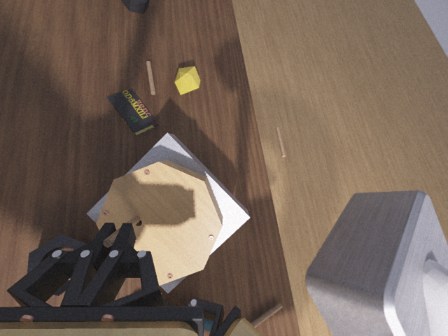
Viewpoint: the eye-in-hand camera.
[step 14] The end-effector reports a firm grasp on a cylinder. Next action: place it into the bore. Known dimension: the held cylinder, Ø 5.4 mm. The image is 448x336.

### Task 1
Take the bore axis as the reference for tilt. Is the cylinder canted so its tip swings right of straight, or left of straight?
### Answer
Left
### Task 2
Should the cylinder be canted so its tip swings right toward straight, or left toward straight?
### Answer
Right
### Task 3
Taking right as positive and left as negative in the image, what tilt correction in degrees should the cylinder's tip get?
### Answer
3°
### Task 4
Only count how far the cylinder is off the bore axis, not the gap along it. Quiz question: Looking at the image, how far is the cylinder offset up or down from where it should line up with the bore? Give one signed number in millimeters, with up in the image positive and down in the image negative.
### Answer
+3.8 mm
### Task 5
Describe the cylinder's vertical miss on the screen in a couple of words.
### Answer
Too far up
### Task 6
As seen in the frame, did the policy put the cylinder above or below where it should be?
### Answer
Above
